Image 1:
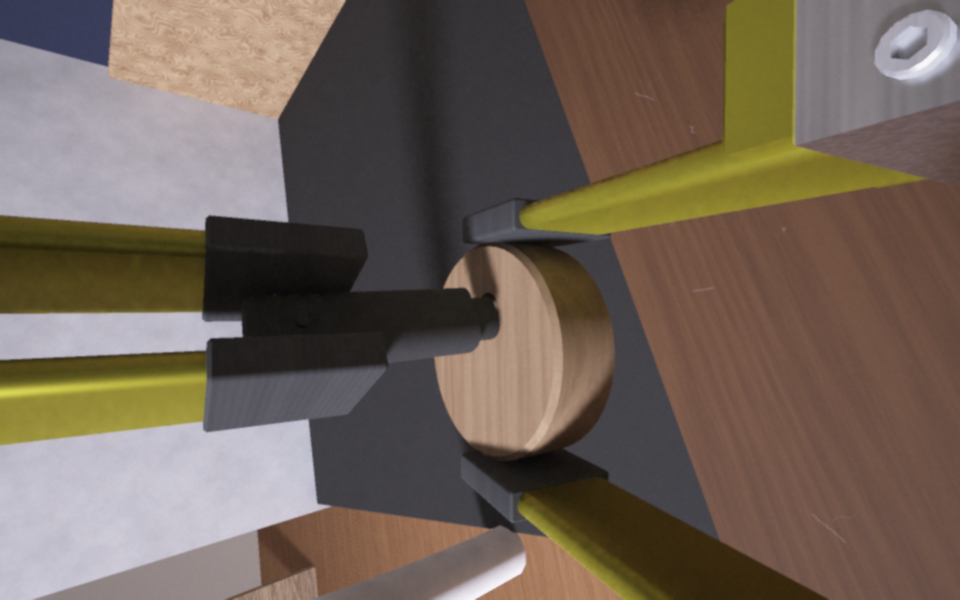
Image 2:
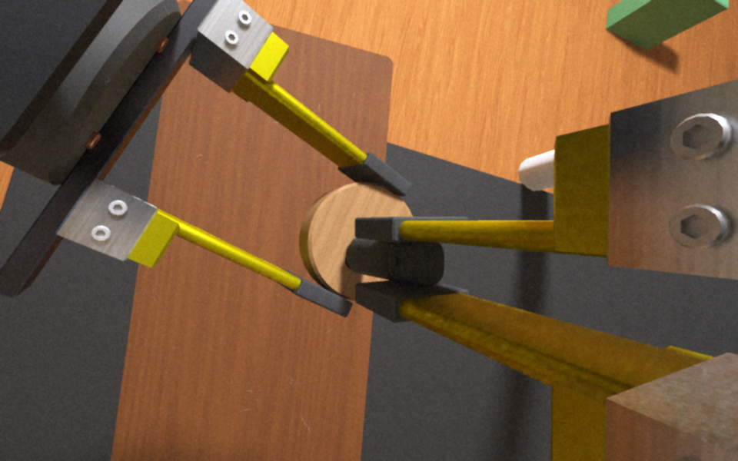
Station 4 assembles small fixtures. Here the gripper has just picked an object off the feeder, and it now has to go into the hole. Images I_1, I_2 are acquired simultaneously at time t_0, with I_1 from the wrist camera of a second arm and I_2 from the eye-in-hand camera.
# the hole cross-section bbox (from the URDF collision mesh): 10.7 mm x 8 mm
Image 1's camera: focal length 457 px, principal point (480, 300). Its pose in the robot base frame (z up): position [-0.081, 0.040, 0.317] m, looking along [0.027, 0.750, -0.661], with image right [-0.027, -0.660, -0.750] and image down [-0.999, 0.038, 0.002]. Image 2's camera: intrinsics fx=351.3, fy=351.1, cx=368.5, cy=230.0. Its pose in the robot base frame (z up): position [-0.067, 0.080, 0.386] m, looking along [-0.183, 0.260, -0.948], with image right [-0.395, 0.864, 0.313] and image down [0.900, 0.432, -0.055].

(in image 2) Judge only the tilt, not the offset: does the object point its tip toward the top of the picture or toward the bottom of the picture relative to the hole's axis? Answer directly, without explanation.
Down

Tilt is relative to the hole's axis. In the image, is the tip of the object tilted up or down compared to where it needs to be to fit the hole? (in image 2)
down

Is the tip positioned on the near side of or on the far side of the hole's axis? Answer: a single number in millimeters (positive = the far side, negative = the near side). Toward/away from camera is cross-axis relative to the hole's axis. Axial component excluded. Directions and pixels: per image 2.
-1.1

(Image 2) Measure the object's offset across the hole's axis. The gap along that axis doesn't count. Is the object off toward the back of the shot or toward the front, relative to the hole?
Toward the front

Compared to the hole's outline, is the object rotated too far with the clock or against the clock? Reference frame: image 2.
against

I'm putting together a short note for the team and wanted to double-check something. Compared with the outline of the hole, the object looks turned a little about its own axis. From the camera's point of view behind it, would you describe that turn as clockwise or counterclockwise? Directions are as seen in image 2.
Counterclockwise

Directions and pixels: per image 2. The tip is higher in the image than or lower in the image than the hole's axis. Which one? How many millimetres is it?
0.8 mm higher

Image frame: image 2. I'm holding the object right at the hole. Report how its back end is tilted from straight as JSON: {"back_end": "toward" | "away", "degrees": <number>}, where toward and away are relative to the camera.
{"back_end": "away", "degrees": 3}

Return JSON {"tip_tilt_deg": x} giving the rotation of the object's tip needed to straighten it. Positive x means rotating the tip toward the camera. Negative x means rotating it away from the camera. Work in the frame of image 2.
{"tip_tilt_deg": -3}
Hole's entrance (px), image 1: (488, 315)
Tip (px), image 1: (489, 318)
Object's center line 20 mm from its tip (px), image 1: (407, 324)
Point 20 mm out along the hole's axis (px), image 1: (408, 316)
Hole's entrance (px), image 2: (355, 257)
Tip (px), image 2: (353, 254)
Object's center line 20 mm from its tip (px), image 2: (377, 257)
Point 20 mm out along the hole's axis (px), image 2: (376, 261)
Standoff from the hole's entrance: 0.4 mm
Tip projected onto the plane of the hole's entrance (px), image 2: (353, 254)
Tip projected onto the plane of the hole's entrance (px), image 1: (491, 318)

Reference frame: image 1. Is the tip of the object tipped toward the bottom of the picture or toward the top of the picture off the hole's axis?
Up

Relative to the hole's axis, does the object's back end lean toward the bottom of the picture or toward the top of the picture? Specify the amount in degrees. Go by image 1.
3° down
